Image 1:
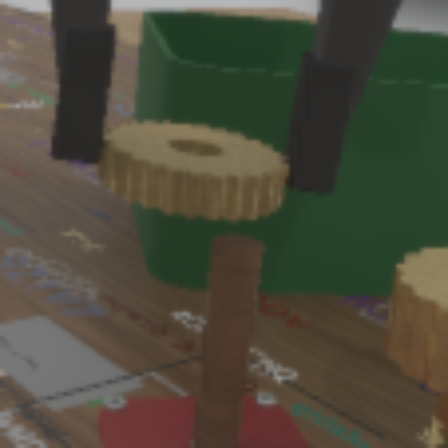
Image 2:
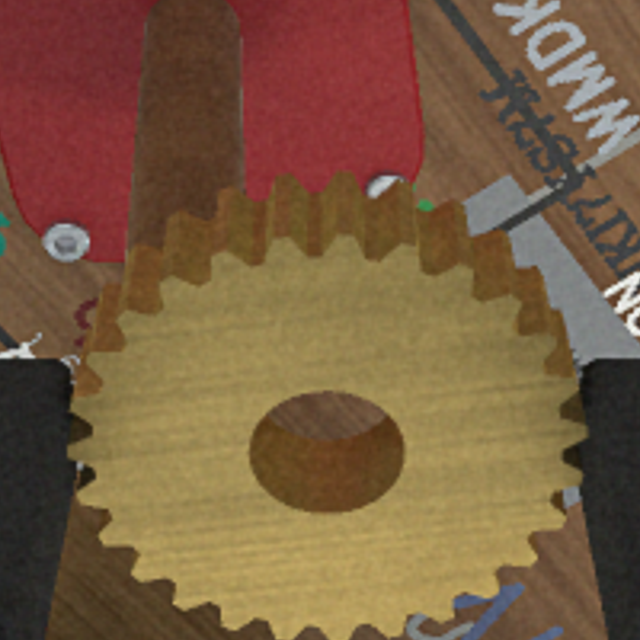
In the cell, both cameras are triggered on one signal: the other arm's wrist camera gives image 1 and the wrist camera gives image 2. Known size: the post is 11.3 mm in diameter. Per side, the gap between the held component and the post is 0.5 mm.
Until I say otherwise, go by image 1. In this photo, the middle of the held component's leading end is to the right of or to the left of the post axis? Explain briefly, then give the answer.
Leading end at (189,187), post at (237,243)
Gap along the axis ≈ 12.0 mm
Pushed straight on, it lands at (184,239)
Its miss has a component of 53.5 px to the left
Scale that way ≈ 4.53 px/mm
Offset = 53.5 / 4.53 = 11.8 mm
Answer: left
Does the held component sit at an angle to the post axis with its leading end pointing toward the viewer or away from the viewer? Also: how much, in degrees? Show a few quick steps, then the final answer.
If it were straight, the held component would be seen about 73° from end-on
It's seen about 73° from end-on
Its back end leans 73 - 73 = 0°
Answer: 0 degrees
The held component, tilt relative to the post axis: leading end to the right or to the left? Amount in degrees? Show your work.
Leading end at (189,187)
10 mm back along its center line: (196,143)
If it were straight, that would be at (193,143)
The difference has a component of 2.7 px to the right
At about 4.66 px/mm, that's 2.7 / 4.66 = 0.6 mm
Its back end leans asin(0.6 / 10) = 3° that way, so its leading end points to the left
Answer: 3 degrees left
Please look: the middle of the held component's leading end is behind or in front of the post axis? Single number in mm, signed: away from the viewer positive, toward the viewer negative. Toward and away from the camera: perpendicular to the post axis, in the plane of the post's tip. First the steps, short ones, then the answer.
Image 1: leading end at (189,187), post at (237,243)
Image 2: leading end at (327,381), post at (185,300)
Let g be the gap along the axis, d the offset away from image 1's camera, and s the offset to the right in image 1
s ≈ -11.8 mm
In image 1 it looks 10.7 mm out along the axis: 0.94 g + 0.34 d + 0.01 s = 10.7
In image 2 it looks 6.5 mm out along the axis: 0.57 g + 0.82 d - 0.06 s = 6.5
Solving: g = 12.0 mm, d = -1.3 mm
Answer: -1.3
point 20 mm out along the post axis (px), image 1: (247,156)
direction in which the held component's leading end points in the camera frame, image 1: [-0.16, 0.96, 0.25]
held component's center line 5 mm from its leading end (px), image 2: (327,420)
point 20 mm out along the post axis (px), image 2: (181,448)
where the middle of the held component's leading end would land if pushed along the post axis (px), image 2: (319,298)
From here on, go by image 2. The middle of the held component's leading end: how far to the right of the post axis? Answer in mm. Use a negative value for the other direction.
11.9
